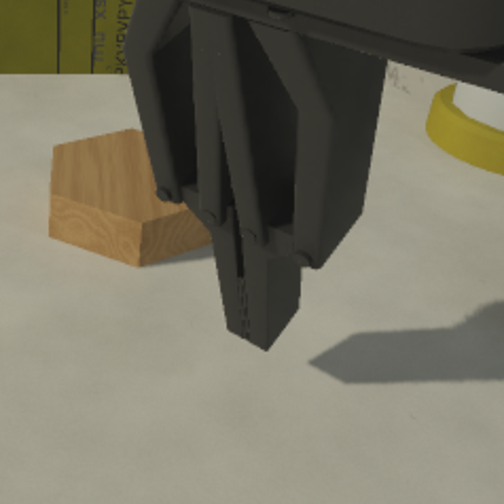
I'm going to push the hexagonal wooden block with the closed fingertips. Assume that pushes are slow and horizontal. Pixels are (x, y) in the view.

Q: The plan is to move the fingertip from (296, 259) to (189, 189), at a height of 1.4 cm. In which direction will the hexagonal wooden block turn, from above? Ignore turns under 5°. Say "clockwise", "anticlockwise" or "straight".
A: anticlockwise

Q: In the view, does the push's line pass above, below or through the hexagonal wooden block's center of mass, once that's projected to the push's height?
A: Above it

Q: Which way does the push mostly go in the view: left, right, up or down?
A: left
